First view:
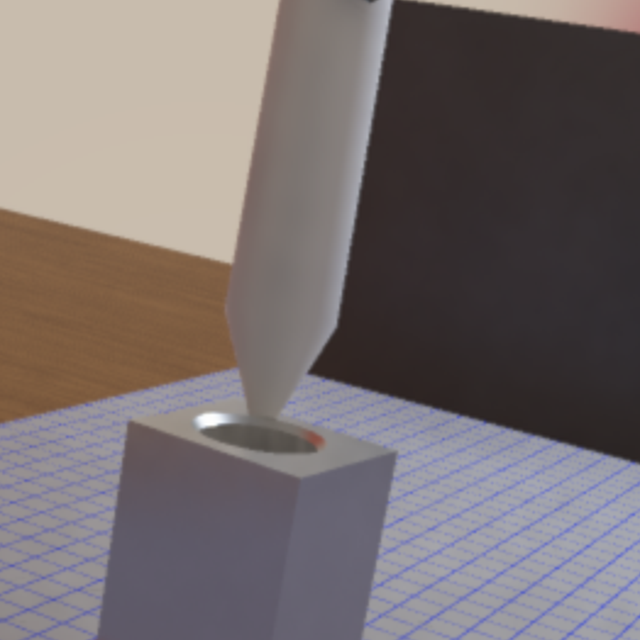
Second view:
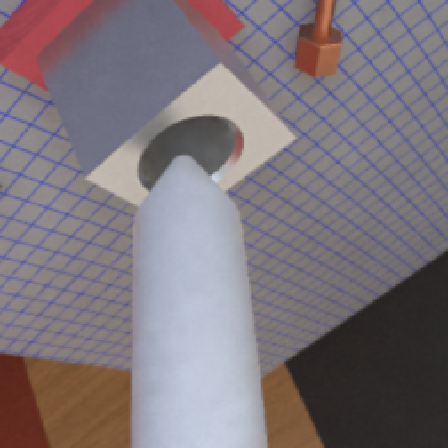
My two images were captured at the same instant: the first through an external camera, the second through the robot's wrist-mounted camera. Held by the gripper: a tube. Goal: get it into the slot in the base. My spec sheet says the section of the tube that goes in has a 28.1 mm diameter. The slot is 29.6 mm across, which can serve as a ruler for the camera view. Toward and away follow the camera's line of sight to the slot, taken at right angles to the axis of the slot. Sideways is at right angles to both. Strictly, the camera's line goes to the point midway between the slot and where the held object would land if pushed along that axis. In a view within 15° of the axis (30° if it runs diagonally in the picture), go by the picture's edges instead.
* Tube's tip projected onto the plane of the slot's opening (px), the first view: x=260, y=429
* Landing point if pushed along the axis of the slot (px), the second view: x=179, y=157
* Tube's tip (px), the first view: x=262, y=417
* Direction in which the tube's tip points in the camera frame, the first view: [-0.17, 0.98, -0.08]
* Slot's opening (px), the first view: x=259, y=433
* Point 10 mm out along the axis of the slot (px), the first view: x=265, y=394
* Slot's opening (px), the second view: x=191, y=158
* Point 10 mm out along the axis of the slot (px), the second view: x=204, y=181
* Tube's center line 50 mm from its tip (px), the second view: x=191, y=295
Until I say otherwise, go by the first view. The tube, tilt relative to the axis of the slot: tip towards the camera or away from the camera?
Towards
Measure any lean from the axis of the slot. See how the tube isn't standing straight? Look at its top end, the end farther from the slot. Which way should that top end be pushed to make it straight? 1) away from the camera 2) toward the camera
2
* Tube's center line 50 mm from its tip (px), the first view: x=296, y=221
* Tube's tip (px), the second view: x=183, y=164
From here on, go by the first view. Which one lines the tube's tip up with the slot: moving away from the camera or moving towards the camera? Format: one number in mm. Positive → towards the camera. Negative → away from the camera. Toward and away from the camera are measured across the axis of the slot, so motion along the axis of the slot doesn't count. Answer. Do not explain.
4.0
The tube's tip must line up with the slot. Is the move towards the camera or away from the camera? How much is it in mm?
Towards, 4.0 mm
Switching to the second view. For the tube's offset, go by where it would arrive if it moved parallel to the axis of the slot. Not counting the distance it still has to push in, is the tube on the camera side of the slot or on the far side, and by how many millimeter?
On the camera side, 2.8 mm.
